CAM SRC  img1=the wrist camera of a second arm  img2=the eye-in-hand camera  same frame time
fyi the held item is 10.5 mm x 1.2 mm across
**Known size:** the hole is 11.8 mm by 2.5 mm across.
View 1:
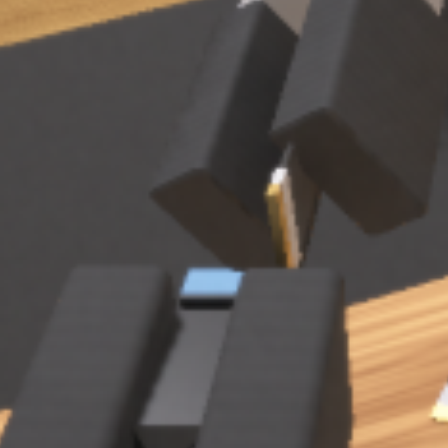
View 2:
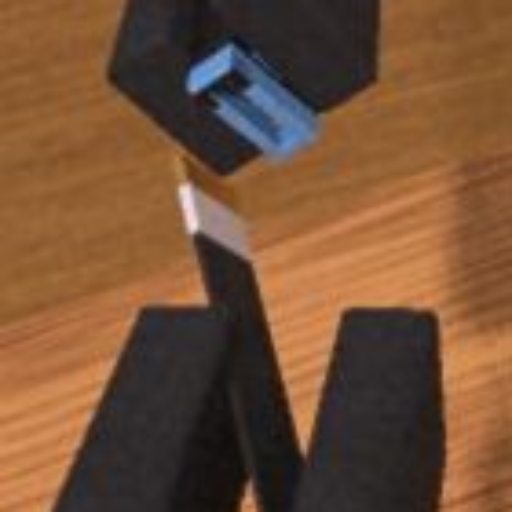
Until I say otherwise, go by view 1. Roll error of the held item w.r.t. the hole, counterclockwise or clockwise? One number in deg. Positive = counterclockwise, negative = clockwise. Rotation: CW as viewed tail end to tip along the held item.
-7
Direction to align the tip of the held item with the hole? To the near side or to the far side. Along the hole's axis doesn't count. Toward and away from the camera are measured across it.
Far side
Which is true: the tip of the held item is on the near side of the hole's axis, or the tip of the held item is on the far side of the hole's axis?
Near side
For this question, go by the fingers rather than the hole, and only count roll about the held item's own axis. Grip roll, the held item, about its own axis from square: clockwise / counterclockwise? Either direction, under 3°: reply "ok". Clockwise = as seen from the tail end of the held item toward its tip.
Counterclockwise
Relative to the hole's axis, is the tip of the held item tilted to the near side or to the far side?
Near side
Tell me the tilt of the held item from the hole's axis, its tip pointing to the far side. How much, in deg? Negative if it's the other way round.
-16
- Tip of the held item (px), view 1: [278, 241]
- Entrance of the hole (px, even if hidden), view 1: [228, 334]
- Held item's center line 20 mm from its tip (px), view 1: [296, 187]
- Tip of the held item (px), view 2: [204, 175]
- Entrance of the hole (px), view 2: [255, 117]
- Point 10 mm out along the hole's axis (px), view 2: [254, 176]
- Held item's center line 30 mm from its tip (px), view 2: [264, 415]
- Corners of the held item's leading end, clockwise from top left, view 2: [172, 159], [181, 153], [235, 190], [226, 195]
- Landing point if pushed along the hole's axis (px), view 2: [207, 113]
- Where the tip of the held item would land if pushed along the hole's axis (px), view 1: [261, 300]
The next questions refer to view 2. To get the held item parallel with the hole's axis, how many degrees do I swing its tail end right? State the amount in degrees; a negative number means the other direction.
-13
